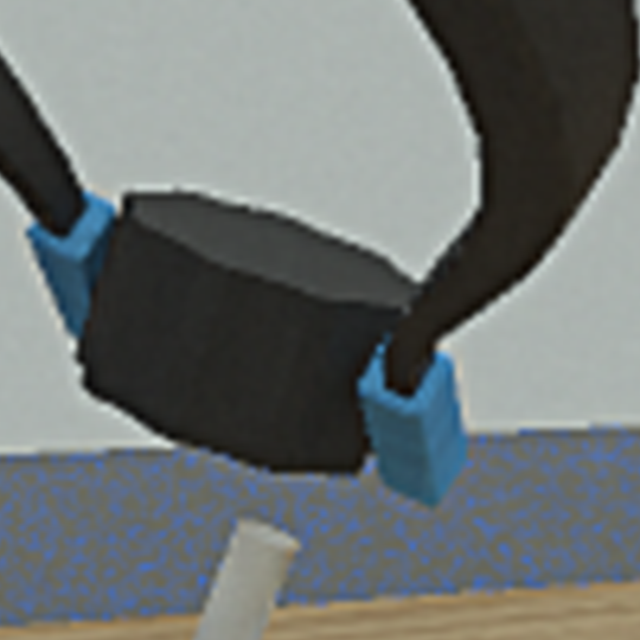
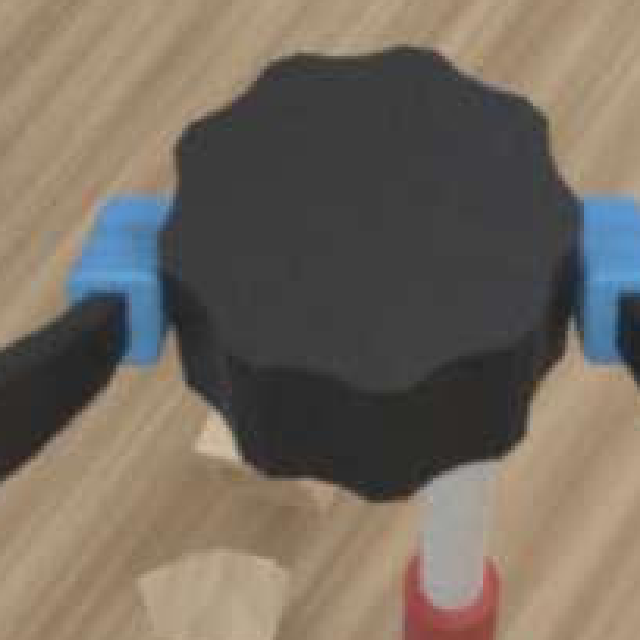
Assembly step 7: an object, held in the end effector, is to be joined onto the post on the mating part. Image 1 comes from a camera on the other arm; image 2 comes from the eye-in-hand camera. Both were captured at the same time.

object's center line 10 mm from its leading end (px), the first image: [251, 324]
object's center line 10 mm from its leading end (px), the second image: [370, 265]
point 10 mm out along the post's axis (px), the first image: [300, 447]
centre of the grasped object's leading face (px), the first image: [222, 412]
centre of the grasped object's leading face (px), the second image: [371, 329]
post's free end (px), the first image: [267, 534]
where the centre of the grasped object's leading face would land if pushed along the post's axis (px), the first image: [189, 502]
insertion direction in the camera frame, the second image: [0.00, 0.62, 0.78]
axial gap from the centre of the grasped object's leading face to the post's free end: 0.0103 m
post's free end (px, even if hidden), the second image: [467, 372]
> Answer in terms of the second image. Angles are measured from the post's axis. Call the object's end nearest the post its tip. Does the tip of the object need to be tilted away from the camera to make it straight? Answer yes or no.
no
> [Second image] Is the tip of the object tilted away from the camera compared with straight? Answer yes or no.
yes
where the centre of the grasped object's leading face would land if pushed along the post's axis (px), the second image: [371, 393]
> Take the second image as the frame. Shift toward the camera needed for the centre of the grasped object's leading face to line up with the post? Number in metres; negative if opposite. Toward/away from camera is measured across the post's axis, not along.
-0.0027
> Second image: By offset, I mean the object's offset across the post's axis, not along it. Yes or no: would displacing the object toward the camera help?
No
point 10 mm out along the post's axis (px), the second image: [471, 309]
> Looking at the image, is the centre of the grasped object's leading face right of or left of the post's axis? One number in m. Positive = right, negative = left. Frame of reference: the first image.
-0.0090
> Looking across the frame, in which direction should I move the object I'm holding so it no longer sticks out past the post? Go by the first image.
To the right.
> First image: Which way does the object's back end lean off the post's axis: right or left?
left
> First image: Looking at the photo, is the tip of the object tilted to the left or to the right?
To the right.
